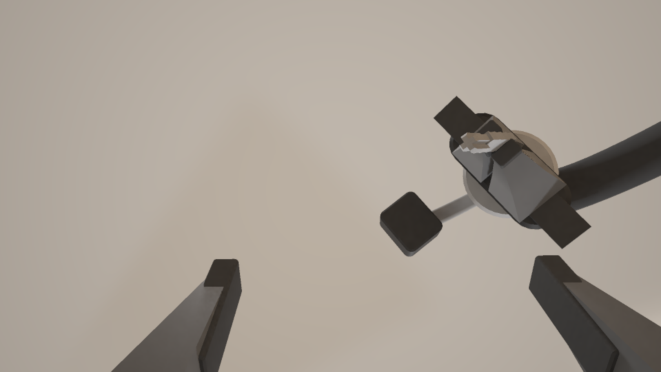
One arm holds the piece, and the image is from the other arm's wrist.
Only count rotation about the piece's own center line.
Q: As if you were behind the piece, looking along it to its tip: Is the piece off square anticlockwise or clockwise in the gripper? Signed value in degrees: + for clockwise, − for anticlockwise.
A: -10
